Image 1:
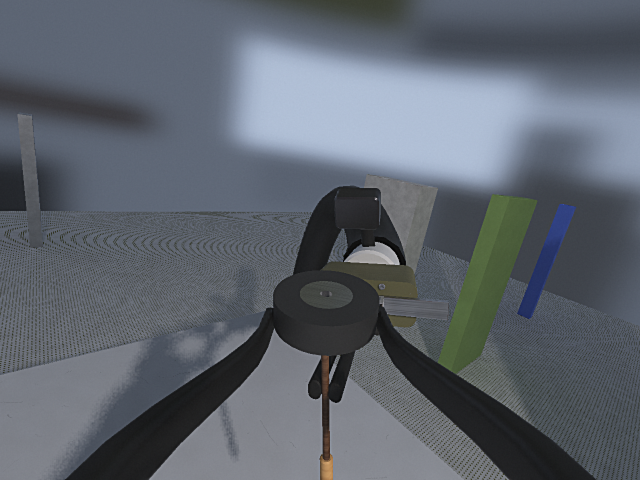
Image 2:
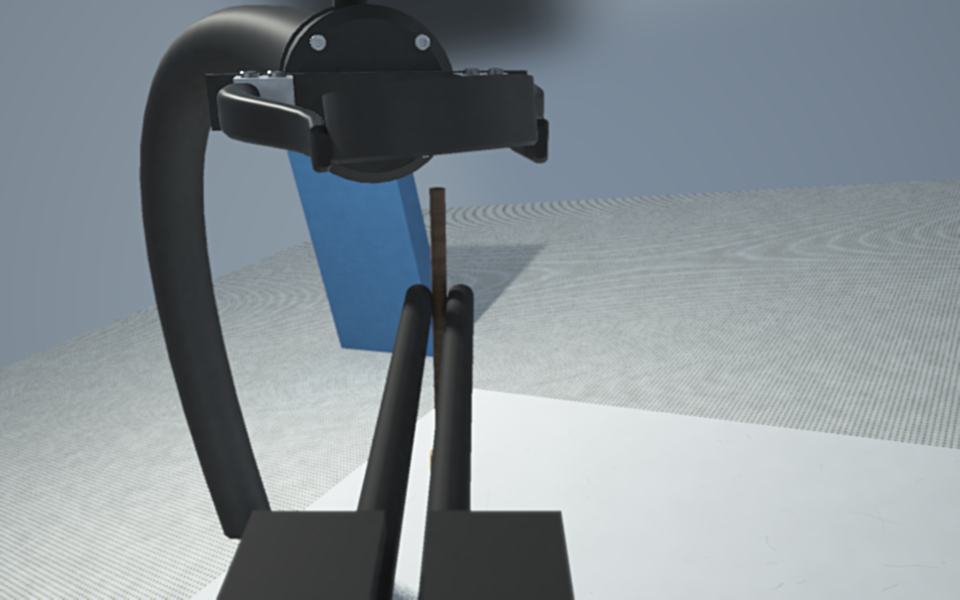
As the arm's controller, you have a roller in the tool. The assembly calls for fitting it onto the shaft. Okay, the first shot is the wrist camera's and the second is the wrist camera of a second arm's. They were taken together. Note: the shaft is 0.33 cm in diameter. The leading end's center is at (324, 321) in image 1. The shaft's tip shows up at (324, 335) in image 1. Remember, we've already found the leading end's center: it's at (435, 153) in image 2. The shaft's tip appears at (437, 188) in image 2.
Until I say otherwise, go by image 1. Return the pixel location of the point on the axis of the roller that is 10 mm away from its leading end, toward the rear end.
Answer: (325, 300)
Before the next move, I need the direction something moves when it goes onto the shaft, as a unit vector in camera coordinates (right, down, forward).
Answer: [0.01, 0.98, 0.21]
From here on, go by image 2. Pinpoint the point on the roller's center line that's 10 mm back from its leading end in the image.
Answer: (430, 102)
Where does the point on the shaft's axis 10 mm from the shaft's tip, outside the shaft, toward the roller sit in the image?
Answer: (436, 138)
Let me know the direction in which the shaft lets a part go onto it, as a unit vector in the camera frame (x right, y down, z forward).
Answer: [0.00, 0.94, 0.34]
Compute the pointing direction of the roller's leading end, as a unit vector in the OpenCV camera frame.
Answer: [0.09, 0.97, 0.21]
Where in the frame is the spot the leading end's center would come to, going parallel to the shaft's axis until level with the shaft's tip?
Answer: (436, 187)
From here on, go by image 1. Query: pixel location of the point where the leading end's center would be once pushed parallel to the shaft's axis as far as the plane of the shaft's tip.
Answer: (324, 336)
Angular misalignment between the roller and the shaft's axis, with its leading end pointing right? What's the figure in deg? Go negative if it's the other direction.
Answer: -3
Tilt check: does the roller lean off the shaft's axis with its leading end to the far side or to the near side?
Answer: far side
